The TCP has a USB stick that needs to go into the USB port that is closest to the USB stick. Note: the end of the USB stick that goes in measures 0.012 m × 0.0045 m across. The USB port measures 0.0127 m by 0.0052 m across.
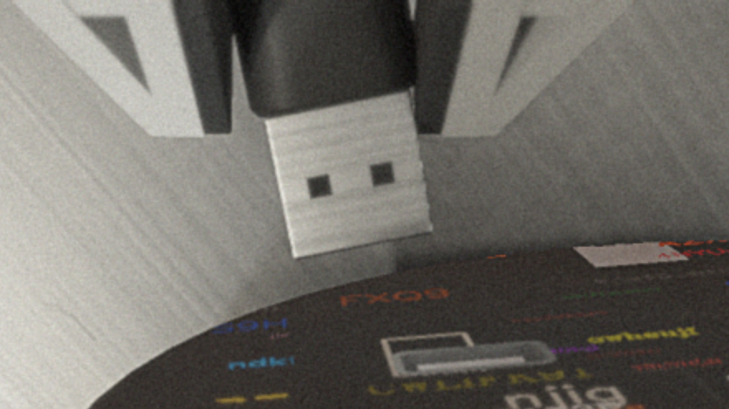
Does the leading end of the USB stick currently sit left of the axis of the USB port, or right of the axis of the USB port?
Left
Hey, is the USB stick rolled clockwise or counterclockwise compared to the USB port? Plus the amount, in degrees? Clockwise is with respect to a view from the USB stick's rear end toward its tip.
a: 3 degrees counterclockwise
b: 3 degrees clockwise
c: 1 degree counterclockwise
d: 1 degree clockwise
b
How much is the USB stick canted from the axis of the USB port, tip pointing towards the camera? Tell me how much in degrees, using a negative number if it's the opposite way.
-1
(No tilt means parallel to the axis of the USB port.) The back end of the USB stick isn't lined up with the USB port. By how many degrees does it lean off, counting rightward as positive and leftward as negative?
-7°
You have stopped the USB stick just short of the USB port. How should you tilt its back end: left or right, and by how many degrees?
Right, 7°
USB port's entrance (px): (472, 358)
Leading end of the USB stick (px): (362, 241)
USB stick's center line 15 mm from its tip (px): (329, 62)
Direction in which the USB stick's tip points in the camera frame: [0.19, 0.91, 0.38]
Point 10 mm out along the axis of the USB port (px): (470, 248)
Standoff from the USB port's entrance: 11.2 mm
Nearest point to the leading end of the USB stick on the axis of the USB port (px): (469, 233)
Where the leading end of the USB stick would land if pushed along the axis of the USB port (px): (369, 364)
